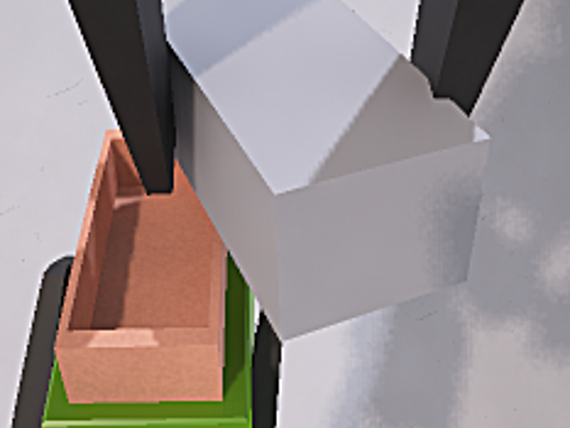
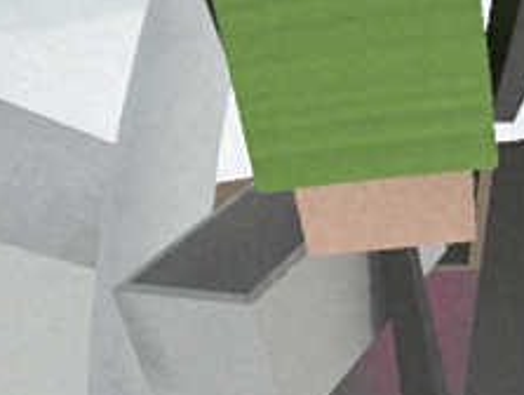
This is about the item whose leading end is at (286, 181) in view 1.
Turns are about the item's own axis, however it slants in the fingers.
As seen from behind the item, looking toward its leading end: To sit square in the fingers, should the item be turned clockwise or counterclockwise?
clockwise

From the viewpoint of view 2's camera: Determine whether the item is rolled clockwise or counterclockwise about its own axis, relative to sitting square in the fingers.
clockwise

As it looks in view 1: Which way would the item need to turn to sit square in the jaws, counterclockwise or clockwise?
clockwise

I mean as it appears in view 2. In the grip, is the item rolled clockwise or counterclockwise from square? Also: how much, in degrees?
clockwise, 21.6°
